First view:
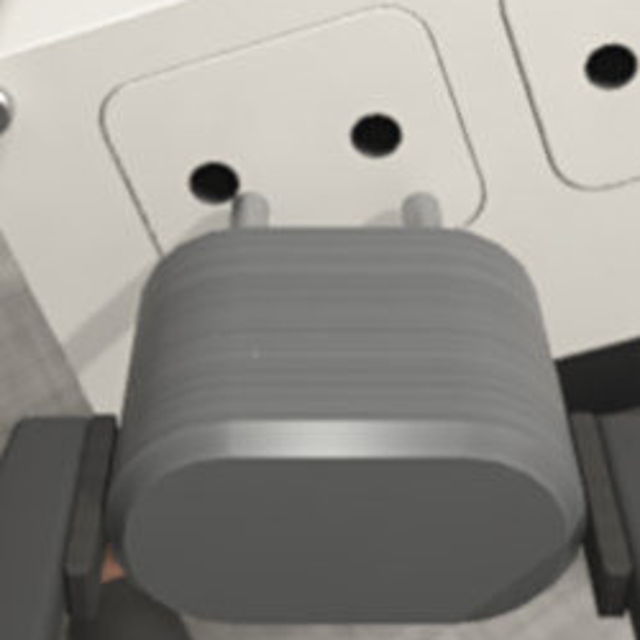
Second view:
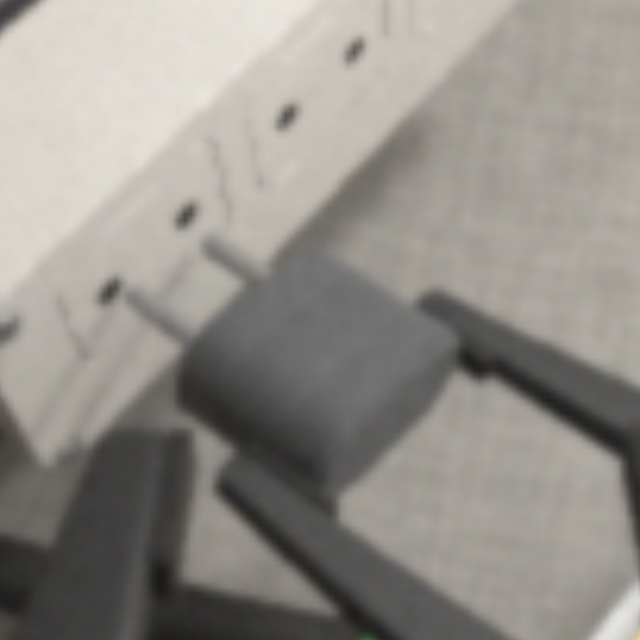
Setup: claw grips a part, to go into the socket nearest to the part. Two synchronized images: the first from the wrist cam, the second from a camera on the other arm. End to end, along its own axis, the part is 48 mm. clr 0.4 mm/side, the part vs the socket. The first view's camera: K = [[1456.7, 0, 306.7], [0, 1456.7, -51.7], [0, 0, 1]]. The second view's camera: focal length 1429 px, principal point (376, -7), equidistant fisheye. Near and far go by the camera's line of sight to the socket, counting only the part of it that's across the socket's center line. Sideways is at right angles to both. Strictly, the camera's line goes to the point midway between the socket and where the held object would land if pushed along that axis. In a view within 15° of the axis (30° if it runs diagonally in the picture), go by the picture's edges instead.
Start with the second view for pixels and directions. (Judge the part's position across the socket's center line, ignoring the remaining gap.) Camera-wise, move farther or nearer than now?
Nearer
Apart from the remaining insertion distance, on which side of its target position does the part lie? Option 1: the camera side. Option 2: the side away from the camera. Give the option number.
2
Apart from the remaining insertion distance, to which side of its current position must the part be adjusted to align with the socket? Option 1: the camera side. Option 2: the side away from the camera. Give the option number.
1
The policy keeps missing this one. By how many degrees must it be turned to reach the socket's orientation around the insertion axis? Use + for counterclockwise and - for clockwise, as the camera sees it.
19°
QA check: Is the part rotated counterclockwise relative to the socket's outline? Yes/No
No
